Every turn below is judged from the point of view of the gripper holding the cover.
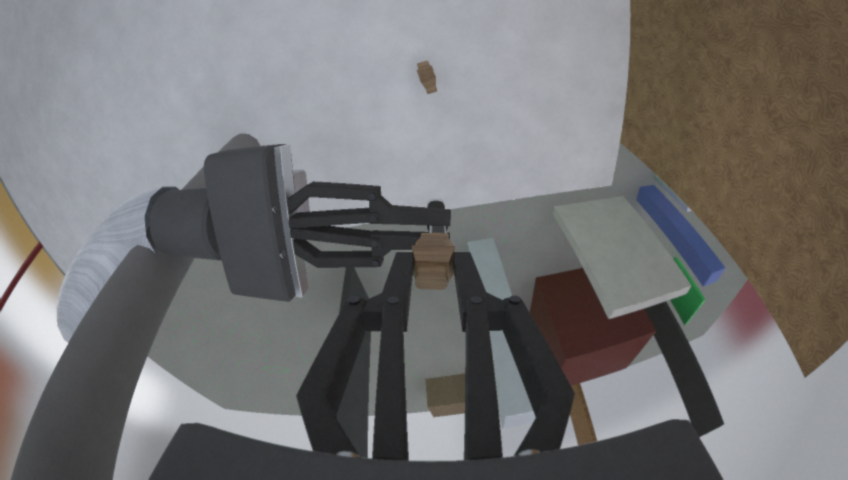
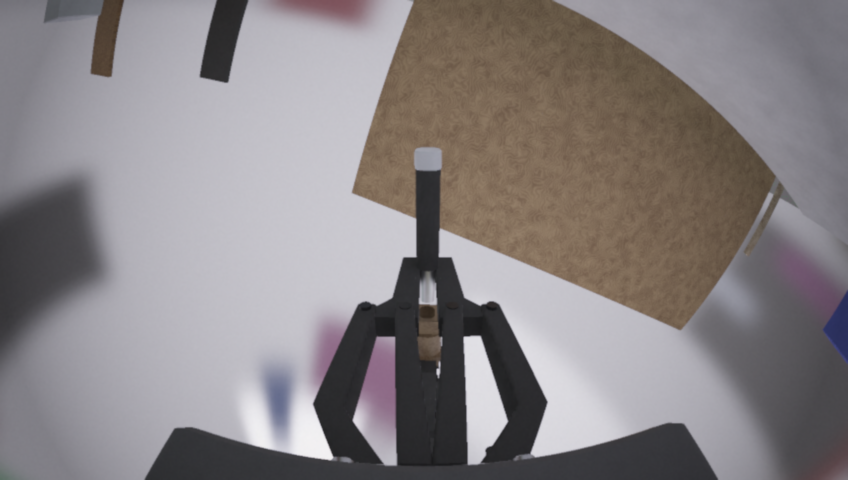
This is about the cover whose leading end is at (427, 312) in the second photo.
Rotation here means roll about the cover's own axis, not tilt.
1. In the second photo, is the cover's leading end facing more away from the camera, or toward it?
Toward
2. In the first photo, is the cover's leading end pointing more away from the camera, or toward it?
Away
